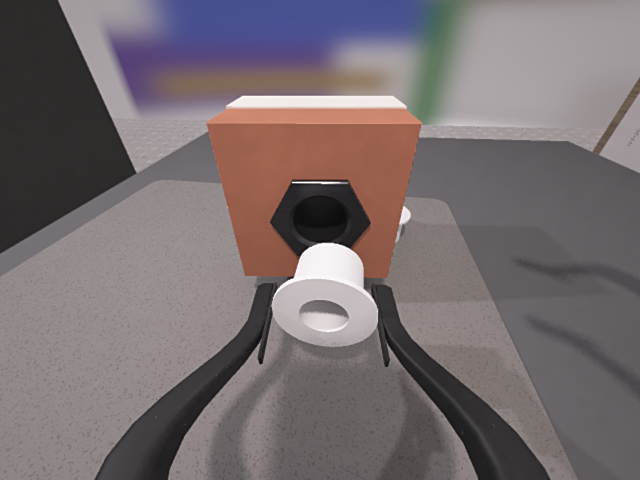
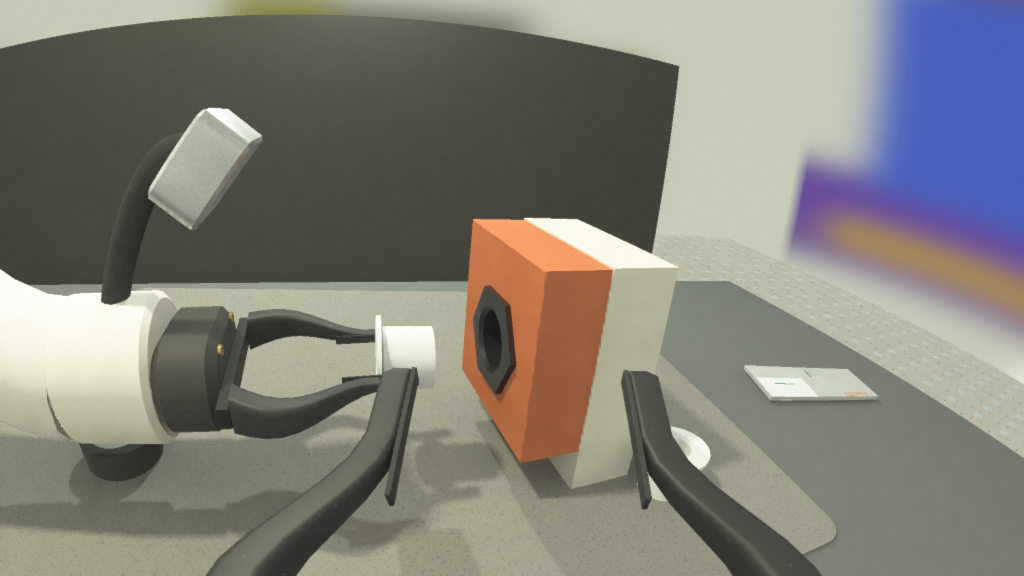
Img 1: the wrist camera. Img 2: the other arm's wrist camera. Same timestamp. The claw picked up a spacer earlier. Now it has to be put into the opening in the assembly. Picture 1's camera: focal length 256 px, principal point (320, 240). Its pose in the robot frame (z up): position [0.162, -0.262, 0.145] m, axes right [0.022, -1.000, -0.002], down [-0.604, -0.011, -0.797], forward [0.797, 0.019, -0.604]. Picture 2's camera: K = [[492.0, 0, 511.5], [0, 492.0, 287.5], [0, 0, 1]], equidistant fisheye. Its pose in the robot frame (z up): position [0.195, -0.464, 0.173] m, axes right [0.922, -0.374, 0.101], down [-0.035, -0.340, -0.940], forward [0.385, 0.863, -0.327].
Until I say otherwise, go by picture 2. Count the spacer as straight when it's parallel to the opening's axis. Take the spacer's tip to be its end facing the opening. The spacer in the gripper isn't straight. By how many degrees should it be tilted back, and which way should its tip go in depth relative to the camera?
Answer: 6°, tip away from the camera

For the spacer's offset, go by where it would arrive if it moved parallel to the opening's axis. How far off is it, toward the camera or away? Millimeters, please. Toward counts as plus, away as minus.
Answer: +2.7 mm

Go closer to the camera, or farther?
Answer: Farther.

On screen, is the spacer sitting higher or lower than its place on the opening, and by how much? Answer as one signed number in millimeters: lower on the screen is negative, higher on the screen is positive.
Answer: -6.3 mm
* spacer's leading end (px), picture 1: (330, 269)
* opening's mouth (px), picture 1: (320, 223)
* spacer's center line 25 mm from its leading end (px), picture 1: (323, 315)
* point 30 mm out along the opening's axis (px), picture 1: (318, 261)
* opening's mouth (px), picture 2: (489, 339)
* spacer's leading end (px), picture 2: (431, 357)
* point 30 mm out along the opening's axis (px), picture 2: (430, 344)
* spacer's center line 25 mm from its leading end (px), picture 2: (378, 358)
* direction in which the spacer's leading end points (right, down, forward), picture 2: [0.96, 0.01, 0.29]
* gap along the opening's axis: 30.5 mm
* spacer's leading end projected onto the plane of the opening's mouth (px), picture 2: (492, 352)
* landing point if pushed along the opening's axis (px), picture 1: (329, 230)

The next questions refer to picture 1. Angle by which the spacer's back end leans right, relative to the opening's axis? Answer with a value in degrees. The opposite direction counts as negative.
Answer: -6
